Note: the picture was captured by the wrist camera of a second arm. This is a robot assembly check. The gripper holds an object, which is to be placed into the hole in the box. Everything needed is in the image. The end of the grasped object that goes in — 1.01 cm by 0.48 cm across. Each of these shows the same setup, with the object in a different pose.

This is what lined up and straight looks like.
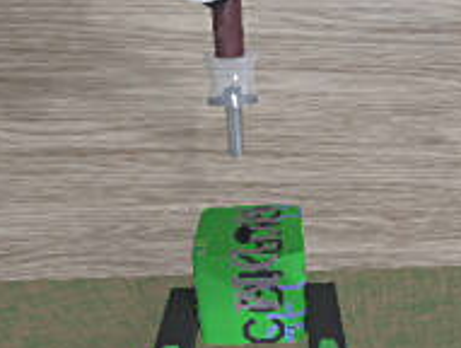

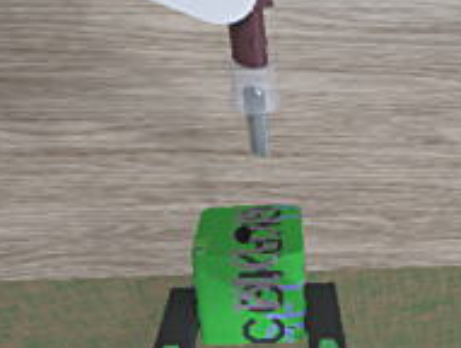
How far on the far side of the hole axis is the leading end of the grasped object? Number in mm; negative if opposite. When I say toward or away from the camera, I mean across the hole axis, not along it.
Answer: 5

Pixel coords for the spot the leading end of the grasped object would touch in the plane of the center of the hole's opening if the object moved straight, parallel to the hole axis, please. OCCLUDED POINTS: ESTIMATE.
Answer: x=263, y=225

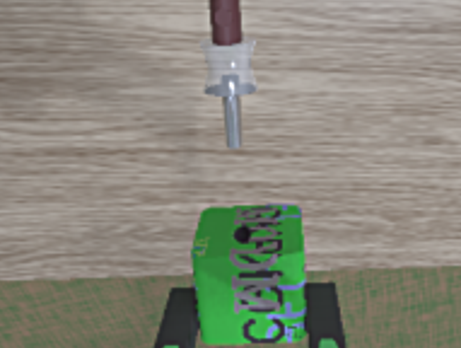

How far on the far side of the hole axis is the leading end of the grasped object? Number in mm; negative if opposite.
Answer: -3

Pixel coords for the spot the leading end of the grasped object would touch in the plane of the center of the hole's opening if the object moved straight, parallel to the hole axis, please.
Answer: x=241, y=238

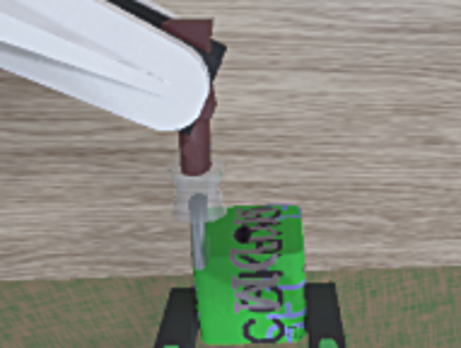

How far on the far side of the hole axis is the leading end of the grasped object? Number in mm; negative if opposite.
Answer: -17

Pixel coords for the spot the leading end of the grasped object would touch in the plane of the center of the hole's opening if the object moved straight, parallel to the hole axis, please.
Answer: x=201, y=265

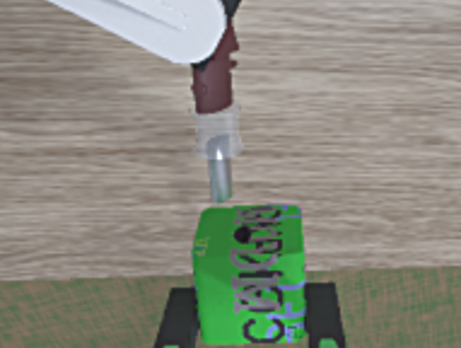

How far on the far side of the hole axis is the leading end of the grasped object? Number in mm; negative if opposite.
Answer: 1

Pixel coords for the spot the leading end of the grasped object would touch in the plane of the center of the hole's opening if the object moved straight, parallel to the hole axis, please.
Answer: x=225, y=233

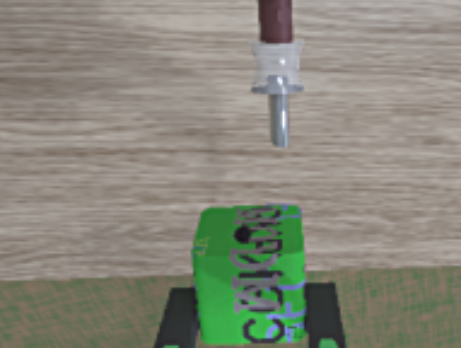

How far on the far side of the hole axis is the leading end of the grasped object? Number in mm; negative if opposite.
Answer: -2

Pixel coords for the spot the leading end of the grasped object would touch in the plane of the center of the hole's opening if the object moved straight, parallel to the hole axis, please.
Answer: x=283, y=234

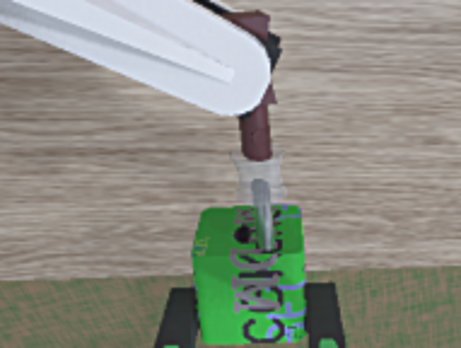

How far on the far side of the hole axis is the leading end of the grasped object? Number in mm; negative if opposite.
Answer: -9

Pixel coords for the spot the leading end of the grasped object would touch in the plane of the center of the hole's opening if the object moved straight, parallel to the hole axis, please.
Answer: x=266, y=246

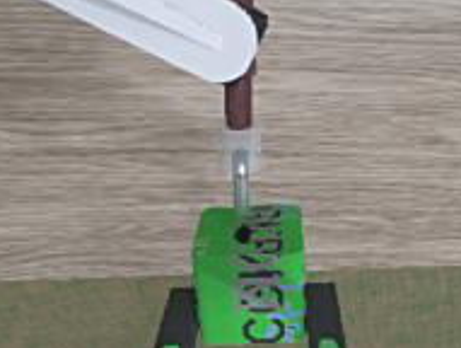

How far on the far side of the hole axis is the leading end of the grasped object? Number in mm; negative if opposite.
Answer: 3

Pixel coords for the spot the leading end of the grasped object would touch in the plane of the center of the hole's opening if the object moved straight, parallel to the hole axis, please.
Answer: x=243, y=229
